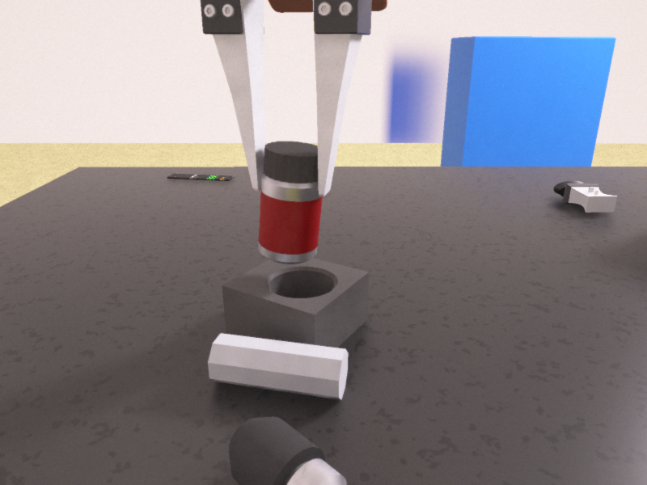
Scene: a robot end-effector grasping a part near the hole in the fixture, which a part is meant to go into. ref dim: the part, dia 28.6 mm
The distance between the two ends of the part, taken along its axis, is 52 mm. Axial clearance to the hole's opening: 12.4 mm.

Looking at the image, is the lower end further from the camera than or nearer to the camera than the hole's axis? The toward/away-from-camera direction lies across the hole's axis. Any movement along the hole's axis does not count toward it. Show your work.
Lower end at (287, 252), hole at (301, 281)
Gap along the axis ≈ 12.4 mm
Pushed straight in, it lands at (288, 275)
Its miss has a component of 6.2 px further from the camera
Scale that way ≈ 0.89 px/mm
Offset = 6.2 / 0.89 = 7.0 mm
Final answer: Further

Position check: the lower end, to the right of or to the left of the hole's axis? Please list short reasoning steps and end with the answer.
Lower end at (287, 252), hole at (301, 281)
Gap along the axis ≈ 12.4 mm
Pushed straight in, it lands at (288, 275)
Its miss has a component of 13.6 px to the left
Scale that way ≈ 2.04 px/mm
Offset = 13.6 / 2.04 = 6.7 mm
Final answer: Left

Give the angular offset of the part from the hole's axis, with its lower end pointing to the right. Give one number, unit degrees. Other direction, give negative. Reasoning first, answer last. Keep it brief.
Lower end at (287, 252)
50 mm back along its center line: (295, 152)
If it were straight, that would be at (284, 150)
The difference has a component of 10.5 px to the right
At about 2.23 px/mm, that's 10.5 / 2.23 = 4.7 mm
Its back end leans asin(4.7 / 50) = 5° that way, so its lower end points to the left
Final answer: -5

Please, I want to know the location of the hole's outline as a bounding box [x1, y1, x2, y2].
[268, 267, 334, 296]

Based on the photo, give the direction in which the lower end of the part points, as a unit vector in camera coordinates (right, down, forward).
[-0.10, 0.91, 0.40]

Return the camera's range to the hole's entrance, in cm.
24.3 cm

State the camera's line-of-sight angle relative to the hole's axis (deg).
64°
